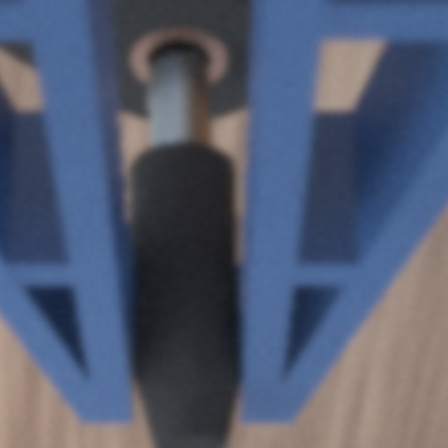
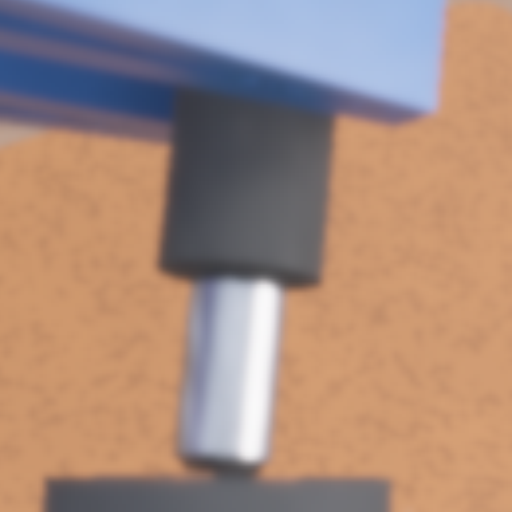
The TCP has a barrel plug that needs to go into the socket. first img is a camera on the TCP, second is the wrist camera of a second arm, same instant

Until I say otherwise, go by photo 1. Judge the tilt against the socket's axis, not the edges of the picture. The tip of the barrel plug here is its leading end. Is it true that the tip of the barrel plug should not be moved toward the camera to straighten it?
Yes
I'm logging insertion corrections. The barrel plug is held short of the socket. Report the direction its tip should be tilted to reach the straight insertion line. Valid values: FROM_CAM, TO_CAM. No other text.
FROM_CAM
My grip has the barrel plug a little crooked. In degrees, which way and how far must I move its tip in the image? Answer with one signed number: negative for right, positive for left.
-2°
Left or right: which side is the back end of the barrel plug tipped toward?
Right
